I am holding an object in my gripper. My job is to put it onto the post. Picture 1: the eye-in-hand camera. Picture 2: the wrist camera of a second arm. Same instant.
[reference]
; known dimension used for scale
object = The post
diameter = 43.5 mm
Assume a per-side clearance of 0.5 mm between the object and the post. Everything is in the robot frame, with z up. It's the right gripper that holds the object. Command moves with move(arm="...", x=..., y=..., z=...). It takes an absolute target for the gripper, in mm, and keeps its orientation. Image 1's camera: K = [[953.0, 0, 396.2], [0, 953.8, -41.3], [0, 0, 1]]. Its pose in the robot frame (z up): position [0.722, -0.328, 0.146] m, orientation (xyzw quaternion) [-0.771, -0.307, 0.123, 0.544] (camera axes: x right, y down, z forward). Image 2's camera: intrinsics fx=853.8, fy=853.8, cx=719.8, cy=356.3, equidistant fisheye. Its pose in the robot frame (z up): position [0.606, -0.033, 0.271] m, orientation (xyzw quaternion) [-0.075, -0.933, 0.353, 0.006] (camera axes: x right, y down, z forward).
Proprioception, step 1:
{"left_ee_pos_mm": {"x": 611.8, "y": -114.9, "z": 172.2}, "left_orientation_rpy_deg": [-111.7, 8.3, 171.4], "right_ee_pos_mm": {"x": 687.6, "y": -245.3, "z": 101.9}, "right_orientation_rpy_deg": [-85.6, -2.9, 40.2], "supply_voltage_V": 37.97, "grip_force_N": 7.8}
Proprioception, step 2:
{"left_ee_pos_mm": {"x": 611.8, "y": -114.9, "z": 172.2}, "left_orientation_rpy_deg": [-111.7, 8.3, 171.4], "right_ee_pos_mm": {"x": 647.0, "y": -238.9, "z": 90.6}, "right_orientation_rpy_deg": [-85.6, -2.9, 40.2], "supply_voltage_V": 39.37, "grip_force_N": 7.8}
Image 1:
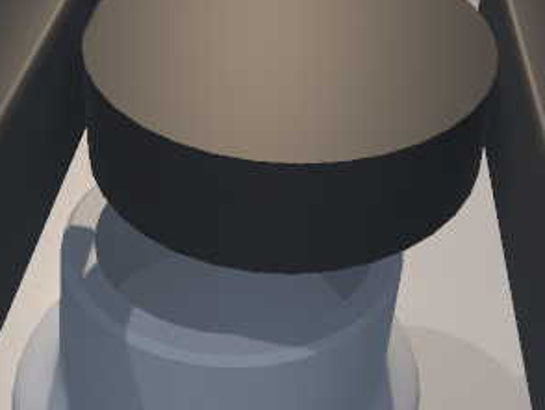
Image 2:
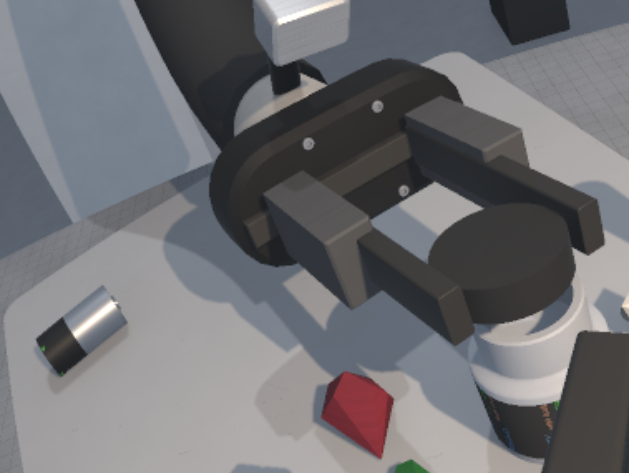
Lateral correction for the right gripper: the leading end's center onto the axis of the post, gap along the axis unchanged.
move(arm="right", x=644.0, y=-243.1, z=90.6)
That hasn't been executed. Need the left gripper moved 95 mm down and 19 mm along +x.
move(arm="left", x=630.8, y=-114.9, z=77.2)
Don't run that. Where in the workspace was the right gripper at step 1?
{"x": 687.6, "y": -245.3, "z": 101.9}
